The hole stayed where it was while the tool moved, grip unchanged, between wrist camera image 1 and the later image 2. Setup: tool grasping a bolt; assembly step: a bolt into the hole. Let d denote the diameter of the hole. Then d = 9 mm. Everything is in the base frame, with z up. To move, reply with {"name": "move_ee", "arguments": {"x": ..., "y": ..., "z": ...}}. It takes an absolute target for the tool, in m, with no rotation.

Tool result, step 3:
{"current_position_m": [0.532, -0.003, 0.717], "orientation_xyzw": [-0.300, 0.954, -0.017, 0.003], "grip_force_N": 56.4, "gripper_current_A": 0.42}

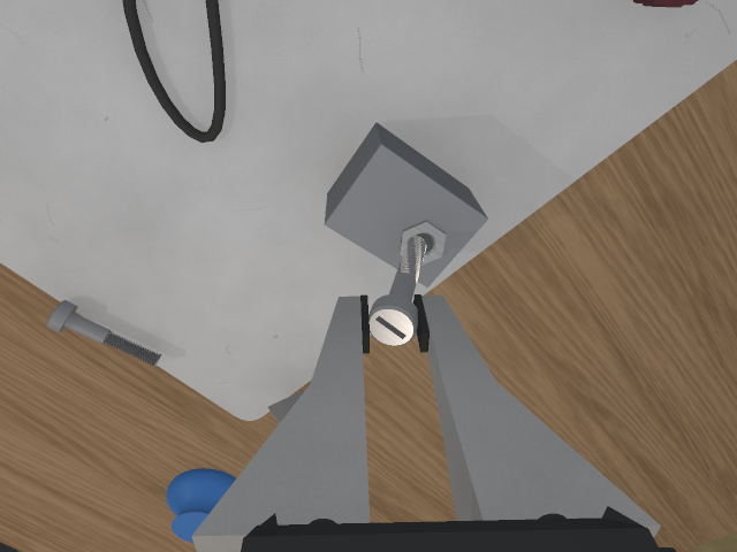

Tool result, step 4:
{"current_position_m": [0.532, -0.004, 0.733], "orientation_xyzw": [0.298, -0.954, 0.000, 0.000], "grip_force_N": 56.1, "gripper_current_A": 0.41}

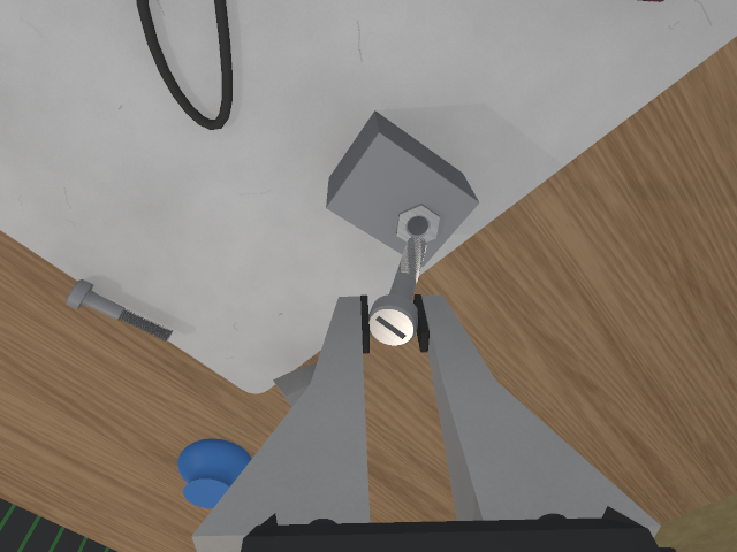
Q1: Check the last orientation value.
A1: [0.298, -0.954, 0.000, 0.000]
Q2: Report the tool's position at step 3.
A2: [0.532, -0.003, 0.717]
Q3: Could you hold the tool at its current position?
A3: {"name": "move_ee", "arguments": {"x": 0.532, "y": -0.004, "z": 0.733}}
